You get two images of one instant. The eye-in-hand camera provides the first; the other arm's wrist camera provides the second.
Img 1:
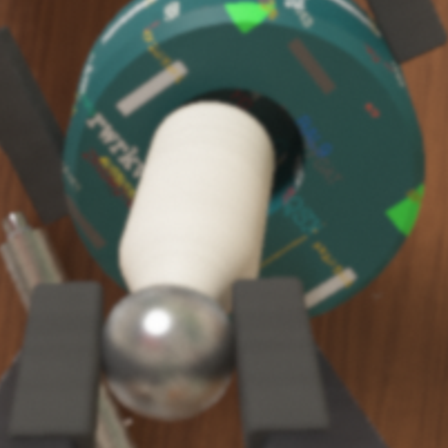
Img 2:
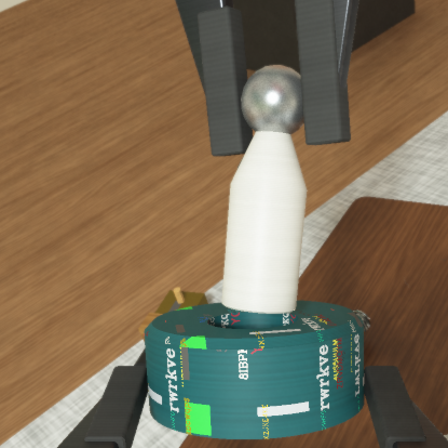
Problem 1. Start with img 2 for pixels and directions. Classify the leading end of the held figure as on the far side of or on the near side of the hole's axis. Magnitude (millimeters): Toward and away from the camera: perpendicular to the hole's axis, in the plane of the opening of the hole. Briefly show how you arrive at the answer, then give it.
Img 2: leading end at (258, 307), hole at (252, 319)
Img 1: leading end at (212, 156), hole at (230, 157)
Let g be the gap along the axis, d the offset away from img 2's camera, and s the offset to the right in img 2
s ≈ 1.8 mm
In img 2 it looks 3.5 mm out along the axis: 0.98 g + 0.19 d = 3.5
In img 1 it looks -0.2 mm out along the axis: 0.42 g + 0.81 d + 0.41 s = -0.2
Solving: g = 4.2 mm, d = -3.3 mm
Answer: near side, 3.3 mm

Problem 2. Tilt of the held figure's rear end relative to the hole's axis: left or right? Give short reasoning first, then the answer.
Leading end at (258, 307)
50 mm back along its center line: (273, 127)
If it were straight, that would be at (251, 126)
The difference has a component of 22.4 px right
At about 3.66 px/mm, that's 22.4 / 3.66 = 6.1 mm
Its rear end leans asin(6.1 / 50) = 7° that way, so its leading end points left
Answer: right
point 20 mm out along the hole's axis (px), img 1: (231, 209)
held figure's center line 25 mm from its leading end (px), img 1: (195, 232)
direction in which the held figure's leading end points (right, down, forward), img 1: [0.14, -0.49, 0.86]
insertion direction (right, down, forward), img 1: [0.04, -0.43, 0.90]
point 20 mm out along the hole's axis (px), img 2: (250, 251)
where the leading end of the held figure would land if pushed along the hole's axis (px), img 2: (259, 321)
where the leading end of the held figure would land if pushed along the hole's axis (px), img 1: (212, 146)
